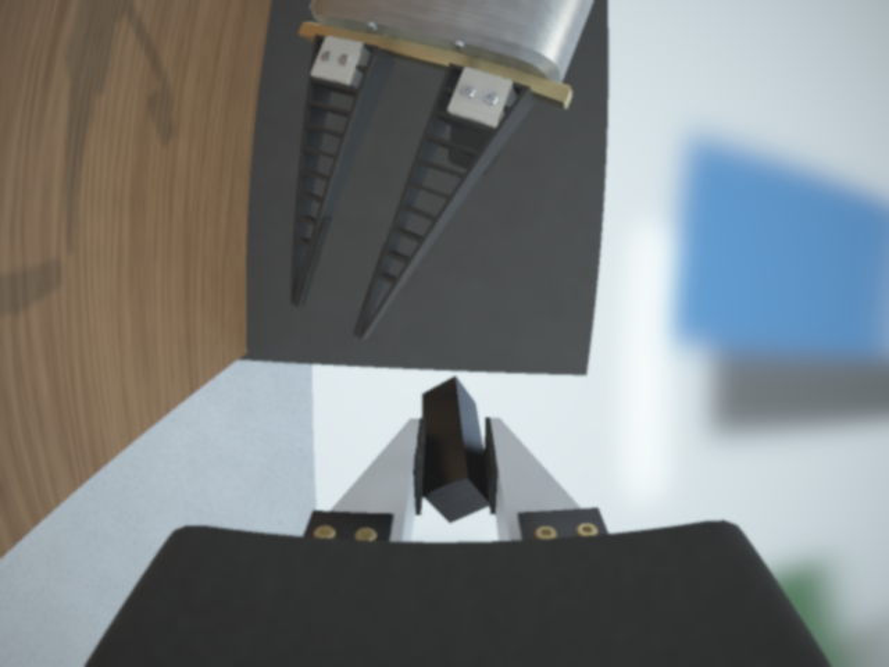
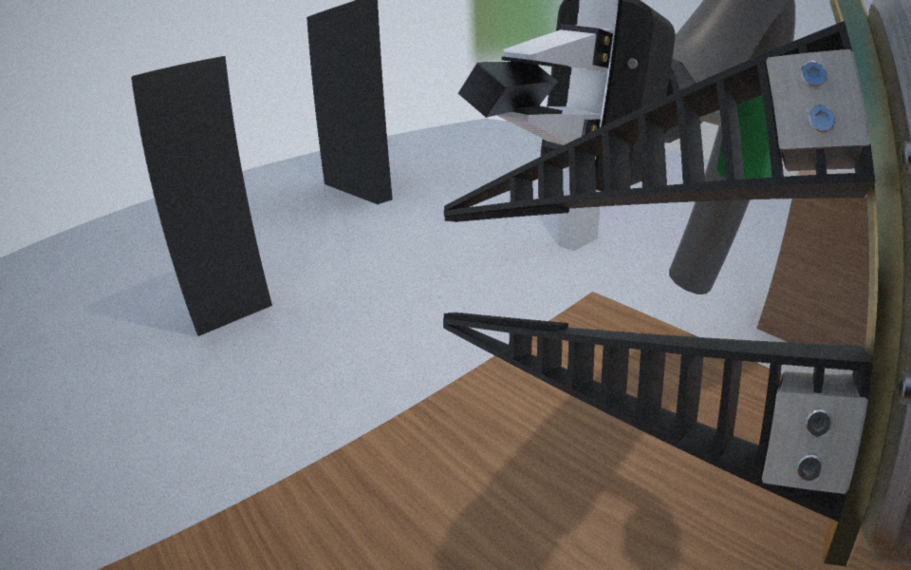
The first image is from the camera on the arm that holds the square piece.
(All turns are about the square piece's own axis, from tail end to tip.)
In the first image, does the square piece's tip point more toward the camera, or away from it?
Away

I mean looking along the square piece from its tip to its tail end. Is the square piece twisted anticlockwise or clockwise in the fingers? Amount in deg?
31° clockwise
